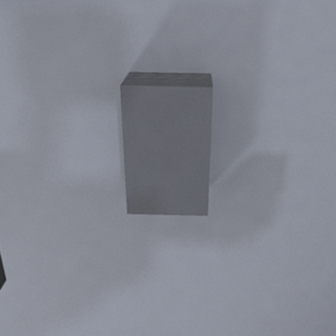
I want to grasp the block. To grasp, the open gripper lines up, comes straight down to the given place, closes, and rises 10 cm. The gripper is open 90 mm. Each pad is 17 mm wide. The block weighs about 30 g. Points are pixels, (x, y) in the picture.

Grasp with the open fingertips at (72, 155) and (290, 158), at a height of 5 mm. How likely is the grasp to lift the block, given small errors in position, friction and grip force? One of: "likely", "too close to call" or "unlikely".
likely
